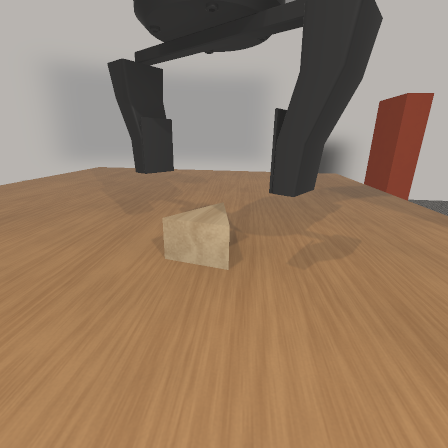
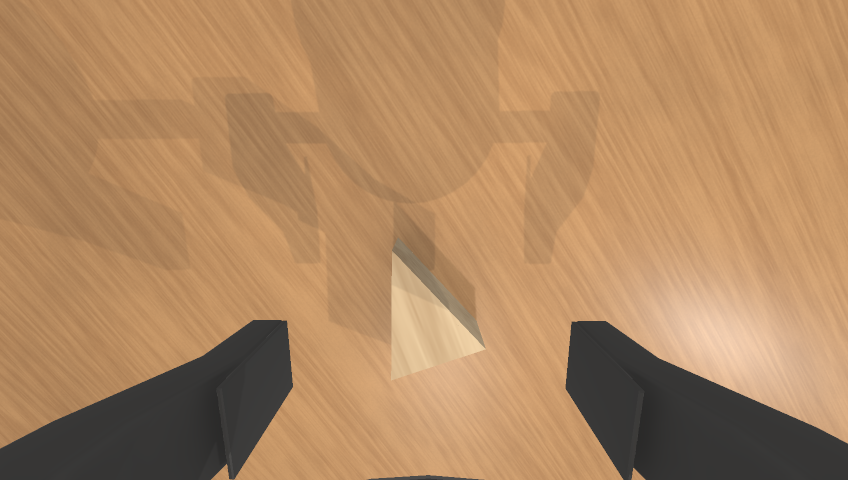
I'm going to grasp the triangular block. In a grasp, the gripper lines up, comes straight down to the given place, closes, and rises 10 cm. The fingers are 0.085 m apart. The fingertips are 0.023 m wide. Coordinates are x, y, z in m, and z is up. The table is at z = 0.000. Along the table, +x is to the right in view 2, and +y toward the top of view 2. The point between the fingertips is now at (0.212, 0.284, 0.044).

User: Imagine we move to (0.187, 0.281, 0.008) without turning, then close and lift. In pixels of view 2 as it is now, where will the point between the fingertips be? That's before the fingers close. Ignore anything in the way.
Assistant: (367, 314)

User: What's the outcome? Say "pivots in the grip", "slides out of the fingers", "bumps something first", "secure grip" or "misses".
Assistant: bumps something first
